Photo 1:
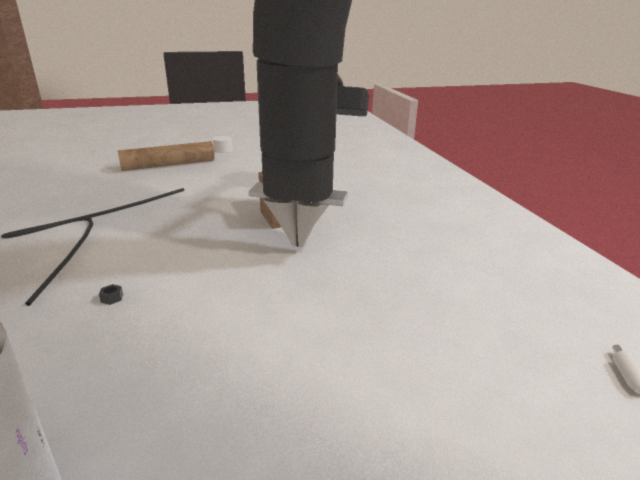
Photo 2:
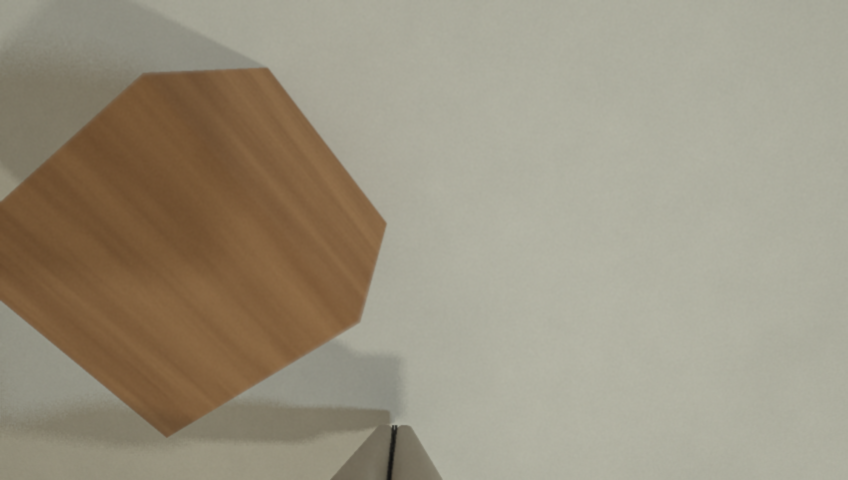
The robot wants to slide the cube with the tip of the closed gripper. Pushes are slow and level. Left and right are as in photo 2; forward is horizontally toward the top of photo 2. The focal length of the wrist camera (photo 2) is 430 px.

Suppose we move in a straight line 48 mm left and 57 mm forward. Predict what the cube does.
It slides, and turns clockwise by about 40° (seen from above).

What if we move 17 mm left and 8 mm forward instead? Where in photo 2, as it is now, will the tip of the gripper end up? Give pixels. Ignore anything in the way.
[339, 415]
